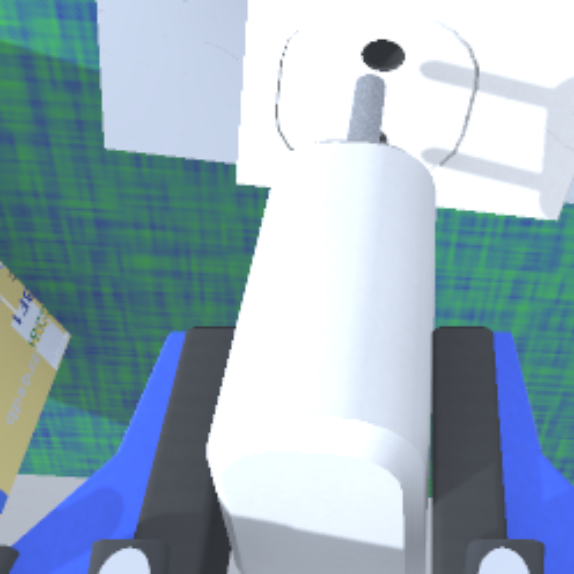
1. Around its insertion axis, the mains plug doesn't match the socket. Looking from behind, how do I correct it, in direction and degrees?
Clockwise by 9°
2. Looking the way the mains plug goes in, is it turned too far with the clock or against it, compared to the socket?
Against it
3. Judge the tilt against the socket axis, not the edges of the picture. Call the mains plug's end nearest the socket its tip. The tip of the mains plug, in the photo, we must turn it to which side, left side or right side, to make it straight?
left
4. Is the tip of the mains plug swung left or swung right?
It's swung right.
